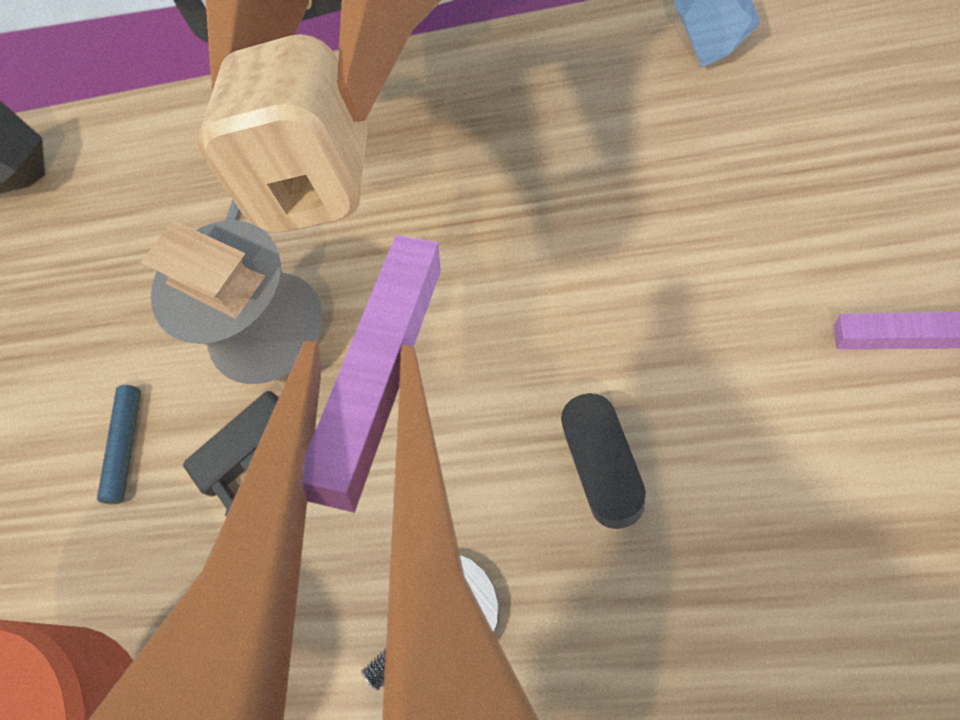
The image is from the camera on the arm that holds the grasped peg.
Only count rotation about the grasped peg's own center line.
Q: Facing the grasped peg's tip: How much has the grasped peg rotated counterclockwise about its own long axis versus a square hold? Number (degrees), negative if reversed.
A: -7.5
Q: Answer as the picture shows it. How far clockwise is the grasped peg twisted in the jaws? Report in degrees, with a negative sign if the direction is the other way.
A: -7.5
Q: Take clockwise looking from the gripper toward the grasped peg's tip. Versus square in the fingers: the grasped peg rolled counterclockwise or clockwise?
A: counterclockwise
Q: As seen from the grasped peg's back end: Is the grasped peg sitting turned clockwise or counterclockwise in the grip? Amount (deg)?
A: counterclockwise, 7.5°
